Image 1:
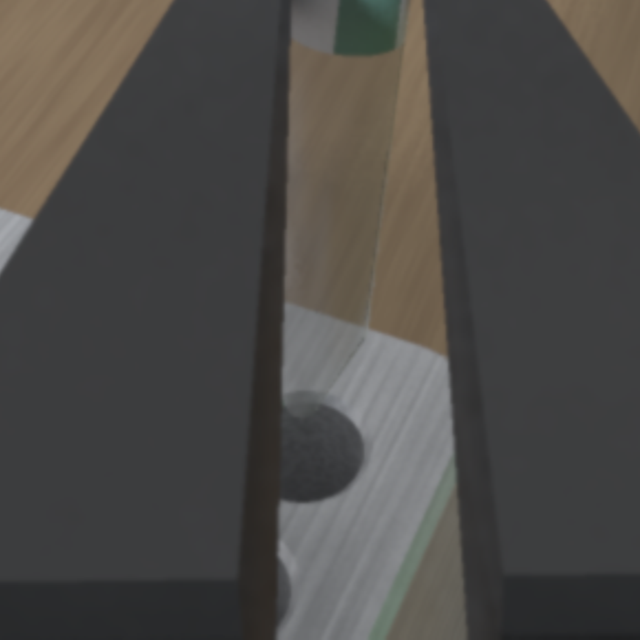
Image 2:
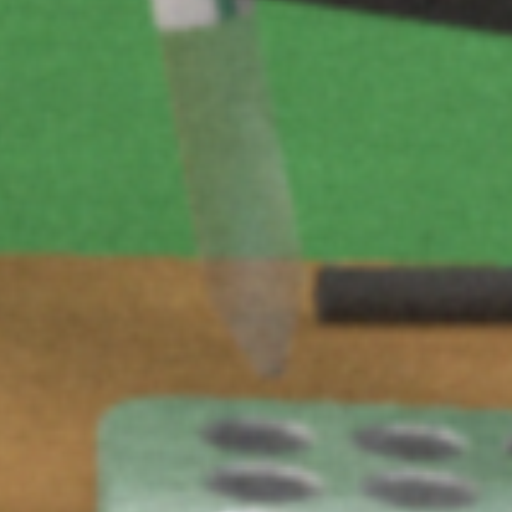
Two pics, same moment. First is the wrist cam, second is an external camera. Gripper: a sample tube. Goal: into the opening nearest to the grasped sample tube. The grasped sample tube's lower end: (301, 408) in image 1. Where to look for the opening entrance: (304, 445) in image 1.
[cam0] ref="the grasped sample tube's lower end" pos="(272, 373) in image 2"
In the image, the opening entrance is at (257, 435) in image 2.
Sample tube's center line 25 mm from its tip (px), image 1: (320, 244)
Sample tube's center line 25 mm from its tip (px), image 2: (242, 212)
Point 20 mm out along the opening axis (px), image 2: (265, 306)
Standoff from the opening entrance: 9.5 mm
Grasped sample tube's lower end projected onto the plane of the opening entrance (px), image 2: (268, 434)
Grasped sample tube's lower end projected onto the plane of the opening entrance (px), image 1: (303, 457)
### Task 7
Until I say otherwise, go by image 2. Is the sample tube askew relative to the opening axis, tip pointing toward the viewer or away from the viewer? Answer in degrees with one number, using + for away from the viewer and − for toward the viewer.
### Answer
-1
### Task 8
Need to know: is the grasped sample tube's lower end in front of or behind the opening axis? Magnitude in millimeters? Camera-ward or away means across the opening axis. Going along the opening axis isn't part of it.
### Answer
0.9 mm behind
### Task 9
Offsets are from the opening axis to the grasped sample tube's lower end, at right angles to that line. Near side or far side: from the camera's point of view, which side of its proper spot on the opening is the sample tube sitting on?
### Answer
Far side
